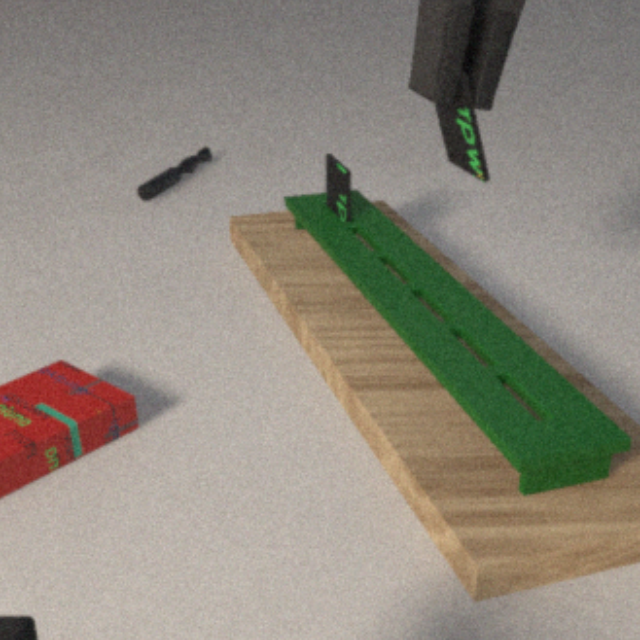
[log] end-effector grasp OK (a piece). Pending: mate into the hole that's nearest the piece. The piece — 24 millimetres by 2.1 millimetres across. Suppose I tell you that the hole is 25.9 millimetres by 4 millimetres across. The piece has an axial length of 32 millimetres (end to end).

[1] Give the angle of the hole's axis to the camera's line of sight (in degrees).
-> 66
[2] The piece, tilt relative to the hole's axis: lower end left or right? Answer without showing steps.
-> right
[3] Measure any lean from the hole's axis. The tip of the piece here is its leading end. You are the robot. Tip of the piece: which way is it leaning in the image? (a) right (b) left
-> a
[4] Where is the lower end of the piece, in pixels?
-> (468, 170)
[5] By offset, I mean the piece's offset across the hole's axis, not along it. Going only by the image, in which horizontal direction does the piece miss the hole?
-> Rightward
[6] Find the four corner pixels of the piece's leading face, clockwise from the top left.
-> (448, 161), (454, 159), (490, 180), (484, 183)
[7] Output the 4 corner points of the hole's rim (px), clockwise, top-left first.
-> (410, 289), (421, 287), (453, 319), (441, 321)
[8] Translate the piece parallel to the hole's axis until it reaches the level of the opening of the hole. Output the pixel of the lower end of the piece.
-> (459, 298)
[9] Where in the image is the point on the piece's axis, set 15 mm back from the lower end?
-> (457, 123)
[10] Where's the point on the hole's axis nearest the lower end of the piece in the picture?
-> (438, 174)
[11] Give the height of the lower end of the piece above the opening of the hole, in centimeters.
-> 4.18
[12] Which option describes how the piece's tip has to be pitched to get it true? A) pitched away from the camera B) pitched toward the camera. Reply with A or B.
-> B
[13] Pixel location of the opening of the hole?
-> (431, 303)
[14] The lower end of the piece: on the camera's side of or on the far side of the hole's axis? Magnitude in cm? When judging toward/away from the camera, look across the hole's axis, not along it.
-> 0.51 cm to the far side
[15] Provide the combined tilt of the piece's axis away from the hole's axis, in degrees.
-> 18
